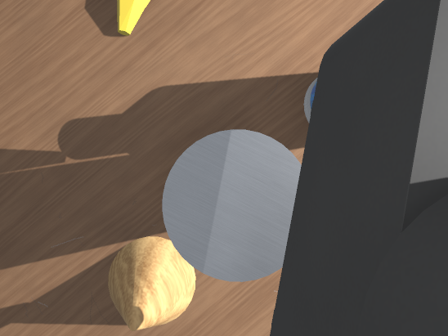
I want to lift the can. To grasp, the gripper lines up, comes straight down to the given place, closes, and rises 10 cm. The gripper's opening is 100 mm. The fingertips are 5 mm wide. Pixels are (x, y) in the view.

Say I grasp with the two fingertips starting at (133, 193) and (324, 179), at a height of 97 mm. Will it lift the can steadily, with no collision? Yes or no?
Yes
